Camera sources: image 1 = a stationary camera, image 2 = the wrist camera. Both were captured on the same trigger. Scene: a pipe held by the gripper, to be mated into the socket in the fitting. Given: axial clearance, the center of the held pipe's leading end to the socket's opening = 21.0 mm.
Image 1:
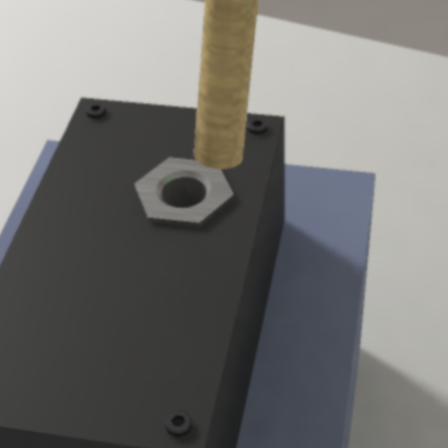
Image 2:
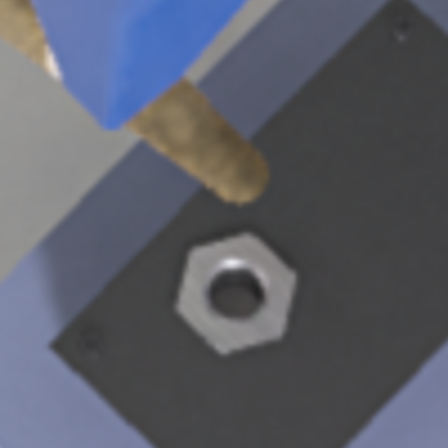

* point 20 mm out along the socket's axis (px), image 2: [238, 273]
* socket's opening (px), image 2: [236, 292]
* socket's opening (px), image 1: [183, 188]
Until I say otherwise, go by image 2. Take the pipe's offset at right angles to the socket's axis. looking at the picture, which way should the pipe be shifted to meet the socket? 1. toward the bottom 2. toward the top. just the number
1
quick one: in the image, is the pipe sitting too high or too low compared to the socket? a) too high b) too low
a
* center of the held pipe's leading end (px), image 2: [239, 174]
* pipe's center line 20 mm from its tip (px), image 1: [226, 58]
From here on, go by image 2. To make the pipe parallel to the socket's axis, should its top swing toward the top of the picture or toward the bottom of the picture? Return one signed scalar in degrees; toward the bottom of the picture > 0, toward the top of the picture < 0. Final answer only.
-4
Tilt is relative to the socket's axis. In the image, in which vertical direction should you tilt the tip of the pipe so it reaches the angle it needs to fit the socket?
Down
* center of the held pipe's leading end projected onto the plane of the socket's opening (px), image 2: [237, 202]
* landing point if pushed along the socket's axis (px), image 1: [222, 234]
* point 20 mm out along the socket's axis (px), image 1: [176, 115]
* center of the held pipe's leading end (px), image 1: [218, 155]
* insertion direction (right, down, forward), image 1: [0.03, 0.73, 0.69]
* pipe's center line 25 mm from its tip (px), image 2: [210, 148]
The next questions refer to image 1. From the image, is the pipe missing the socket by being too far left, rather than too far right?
No
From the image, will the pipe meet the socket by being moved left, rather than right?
Yes
